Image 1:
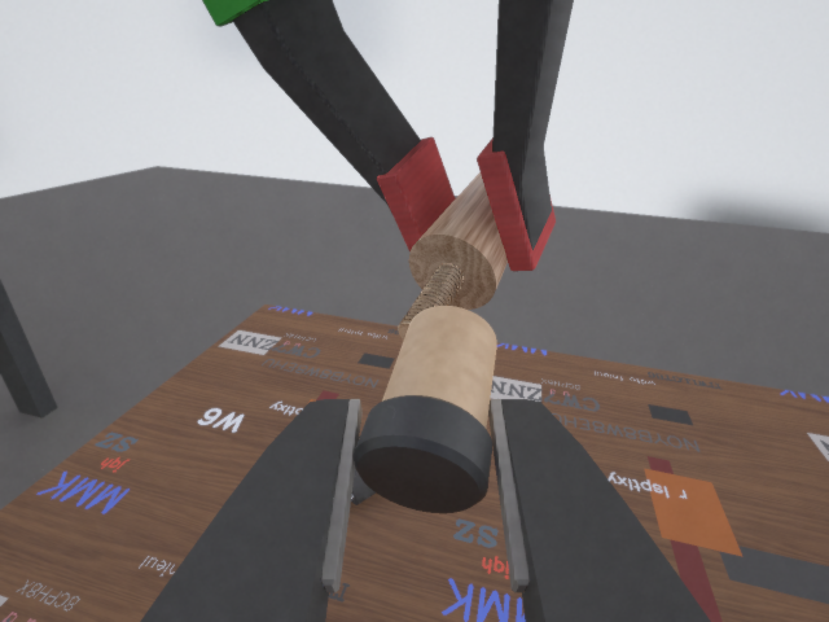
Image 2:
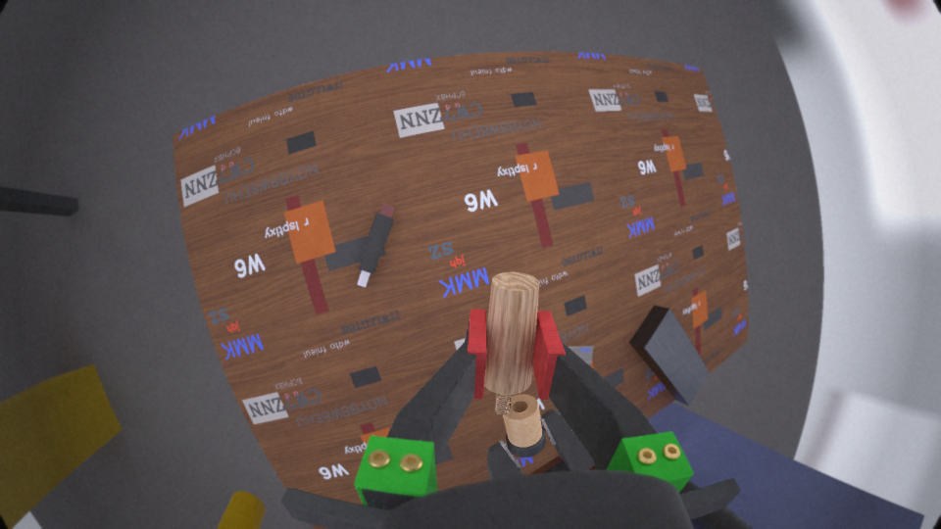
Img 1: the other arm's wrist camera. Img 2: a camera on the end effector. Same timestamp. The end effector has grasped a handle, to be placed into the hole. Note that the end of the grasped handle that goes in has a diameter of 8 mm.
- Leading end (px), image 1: (412, 335)
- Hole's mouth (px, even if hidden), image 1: (451, 338)
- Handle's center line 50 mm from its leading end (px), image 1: (485, 220)
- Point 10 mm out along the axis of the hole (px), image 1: (458, 309)
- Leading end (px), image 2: (502, 410)
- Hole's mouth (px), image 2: (519, 406)
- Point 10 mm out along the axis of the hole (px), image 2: (517, 393)
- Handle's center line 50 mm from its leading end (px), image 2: (510, 332)
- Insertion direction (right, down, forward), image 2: [0.21, 0.91, 0.34]
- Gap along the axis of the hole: 1 mm
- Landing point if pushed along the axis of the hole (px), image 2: (502, 411)
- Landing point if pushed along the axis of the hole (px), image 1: (411, 338)
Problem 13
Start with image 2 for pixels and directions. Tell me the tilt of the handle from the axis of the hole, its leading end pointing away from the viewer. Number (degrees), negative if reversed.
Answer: 1
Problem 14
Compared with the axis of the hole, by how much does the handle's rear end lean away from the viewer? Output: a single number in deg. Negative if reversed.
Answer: -1
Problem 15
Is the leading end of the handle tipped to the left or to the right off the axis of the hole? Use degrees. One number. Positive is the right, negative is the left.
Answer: -14
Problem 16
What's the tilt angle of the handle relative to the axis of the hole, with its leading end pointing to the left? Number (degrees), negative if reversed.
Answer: 14
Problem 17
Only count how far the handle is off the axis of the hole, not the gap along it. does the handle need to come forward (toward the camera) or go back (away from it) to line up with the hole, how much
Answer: back, 1 mm
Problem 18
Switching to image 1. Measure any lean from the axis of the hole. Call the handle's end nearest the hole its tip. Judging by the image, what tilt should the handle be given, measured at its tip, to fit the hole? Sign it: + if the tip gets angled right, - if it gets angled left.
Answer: 12°
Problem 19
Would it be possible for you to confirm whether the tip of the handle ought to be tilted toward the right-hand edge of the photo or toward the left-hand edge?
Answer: It ought to be tilted toward the right-hand edge.
